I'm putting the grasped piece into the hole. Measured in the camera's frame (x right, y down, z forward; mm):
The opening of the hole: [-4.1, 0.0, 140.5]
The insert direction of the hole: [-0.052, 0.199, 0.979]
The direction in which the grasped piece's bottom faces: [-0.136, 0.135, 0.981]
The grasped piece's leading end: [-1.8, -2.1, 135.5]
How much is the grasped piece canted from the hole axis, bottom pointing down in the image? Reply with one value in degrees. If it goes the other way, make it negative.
-4
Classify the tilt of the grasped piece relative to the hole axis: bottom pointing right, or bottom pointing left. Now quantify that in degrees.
Left, 5 deg
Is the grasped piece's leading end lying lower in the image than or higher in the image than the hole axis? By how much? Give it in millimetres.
Higher, 1 mm
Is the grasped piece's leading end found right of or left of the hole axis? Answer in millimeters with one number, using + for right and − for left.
2
